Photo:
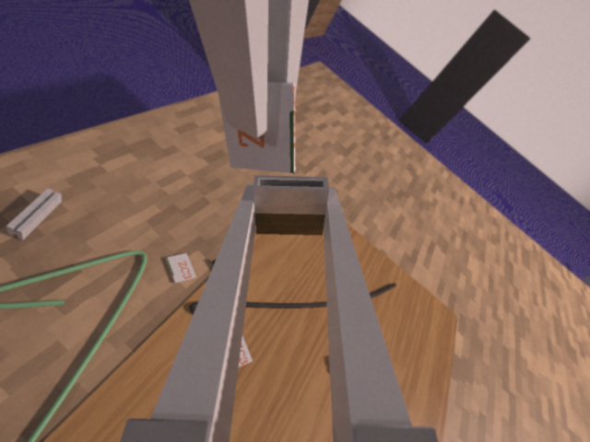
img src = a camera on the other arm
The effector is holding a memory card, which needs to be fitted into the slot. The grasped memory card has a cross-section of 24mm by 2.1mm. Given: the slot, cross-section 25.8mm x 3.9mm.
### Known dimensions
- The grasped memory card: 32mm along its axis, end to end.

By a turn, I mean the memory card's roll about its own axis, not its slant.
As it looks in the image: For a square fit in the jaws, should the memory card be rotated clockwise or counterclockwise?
clockwise

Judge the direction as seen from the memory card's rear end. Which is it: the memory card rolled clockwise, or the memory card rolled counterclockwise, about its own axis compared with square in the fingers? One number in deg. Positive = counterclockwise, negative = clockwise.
+29

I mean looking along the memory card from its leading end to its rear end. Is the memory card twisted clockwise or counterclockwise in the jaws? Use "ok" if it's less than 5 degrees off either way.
clockwise

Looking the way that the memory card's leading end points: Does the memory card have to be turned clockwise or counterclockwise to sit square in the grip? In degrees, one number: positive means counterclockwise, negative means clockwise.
-29
